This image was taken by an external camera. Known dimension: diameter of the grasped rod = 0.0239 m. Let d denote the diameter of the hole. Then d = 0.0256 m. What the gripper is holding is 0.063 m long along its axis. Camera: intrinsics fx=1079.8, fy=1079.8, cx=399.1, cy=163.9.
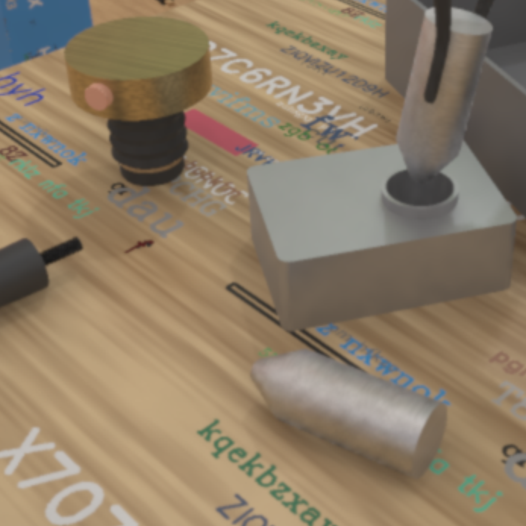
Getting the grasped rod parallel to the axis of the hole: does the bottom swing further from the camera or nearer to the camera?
Further
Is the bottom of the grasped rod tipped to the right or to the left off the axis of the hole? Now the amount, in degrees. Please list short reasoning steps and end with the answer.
Bottom at (419, 178)
50 mm back along its center line: (450, 55)
If it were straight, that would be at (423, 57)
The difference has a component of 26.6 px to the right
At about 2.87 px/mm, that's 26.6 / 2.87 = 9.3 mm
Its tail end leans asin(9.3 / 50) = 11° that way, so its bottom points to the left
Answer: 11° left
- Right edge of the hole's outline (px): (454, 187)
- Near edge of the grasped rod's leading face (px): (419, 182)
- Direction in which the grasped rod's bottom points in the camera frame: [-0.20, 0.86, 0.46]
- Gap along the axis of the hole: 2.3 mm
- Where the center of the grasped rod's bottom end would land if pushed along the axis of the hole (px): (419, 183)
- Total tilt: 12°
